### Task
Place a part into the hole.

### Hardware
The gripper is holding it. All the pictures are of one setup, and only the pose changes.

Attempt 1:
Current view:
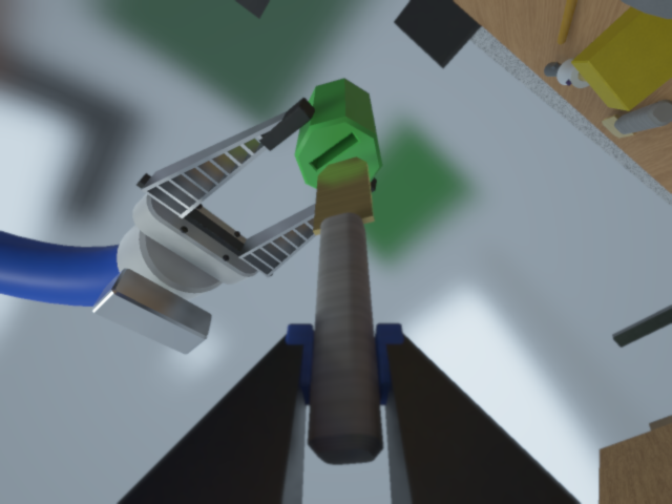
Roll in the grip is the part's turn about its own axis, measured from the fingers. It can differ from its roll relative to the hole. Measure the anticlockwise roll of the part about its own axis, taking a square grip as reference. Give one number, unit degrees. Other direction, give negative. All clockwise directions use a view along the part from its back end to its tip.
16.6
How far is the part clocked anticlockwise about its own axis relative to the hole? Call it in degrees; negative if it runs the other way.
-19.6
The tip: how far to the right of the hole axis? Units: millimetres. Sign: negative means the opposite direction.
3.9
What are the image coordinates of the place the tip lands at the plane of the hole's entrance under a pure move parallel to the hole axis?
[342, 153]
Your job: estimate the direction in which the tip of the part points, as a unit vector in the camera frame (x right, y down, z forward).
[0.01, -0.69, 0.72]

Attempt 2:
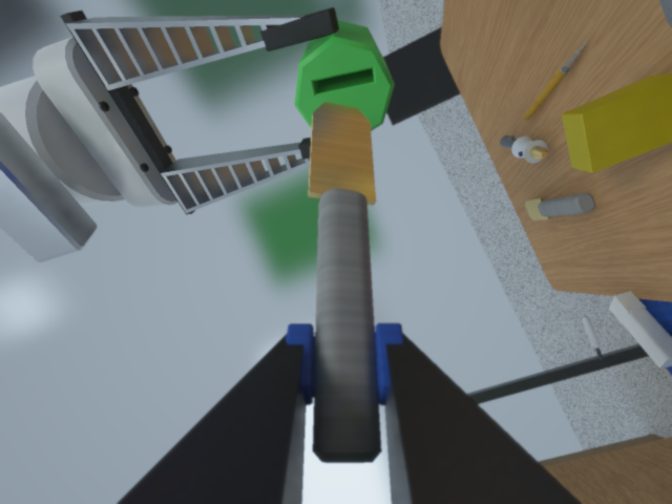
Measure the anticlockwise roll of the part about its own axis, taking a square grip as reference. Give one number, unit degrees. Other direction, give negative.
-13.9
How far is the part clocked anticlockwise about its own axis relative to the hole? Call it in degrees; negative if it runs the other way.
-24.1
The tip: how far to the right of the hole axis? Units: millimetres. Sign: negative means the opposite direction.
-0.8
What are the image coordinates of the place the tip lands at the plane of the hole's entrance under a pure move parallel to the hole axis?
[341, 96]
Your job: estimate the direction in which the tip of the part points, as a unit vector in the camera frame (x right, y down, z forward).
[0.00, -0.87, 0.49]
